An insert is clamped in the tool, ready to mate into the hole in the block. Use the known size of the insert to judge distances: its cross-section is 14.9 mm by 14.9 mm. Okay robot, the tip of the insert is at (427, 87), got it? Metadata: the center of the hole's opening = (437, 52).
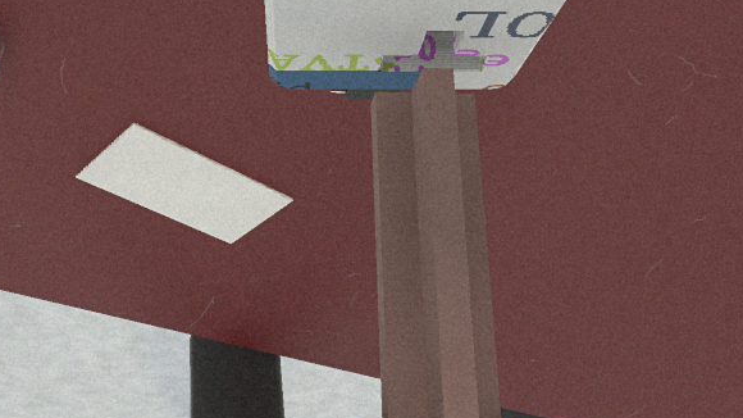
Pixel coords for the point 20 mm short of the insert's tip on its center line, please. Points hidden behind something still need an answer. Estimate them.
(436, 222)

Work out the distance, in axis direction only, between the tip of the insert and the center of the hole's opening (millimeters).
6

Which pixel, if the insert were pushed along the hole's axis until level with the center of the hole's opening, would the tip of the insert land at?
(425, 47)

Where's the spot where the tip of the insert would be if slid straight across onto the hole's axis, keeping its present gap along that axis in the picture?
(440, 91)

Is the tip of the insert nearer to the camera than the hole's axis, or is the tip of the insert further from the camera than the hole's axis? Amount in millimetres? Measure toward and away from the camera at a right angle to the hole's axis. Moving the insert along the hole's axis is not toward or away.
2 mm nearer

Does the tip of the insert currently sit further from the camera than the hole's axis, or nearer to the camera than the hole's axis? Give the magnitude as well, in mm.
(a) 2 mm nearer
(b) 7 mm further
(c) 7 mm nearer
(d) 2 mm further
a

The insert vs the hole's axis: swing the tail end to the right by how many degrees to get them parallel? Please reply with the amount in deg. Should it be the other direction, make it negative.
0

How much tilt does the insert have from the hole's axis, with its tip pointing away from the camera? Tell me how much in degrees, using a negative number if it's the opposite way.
1

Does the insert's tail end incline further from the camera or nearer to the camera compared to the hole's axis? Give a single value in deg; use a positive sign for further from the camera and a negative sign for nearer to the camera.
-1

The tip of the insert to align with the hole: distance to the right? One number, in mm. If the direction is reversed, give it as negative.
2

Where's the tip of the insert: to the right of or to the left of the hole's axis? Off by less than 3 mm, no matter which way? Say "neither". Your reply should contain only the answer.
neither

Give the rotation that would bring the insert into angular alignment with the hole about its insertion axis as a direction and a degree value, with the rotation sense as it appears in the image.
anticlockwise 3 deg

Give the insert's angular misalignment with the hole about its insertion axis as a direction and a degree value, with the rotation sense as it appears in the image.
clockwise 3 deg
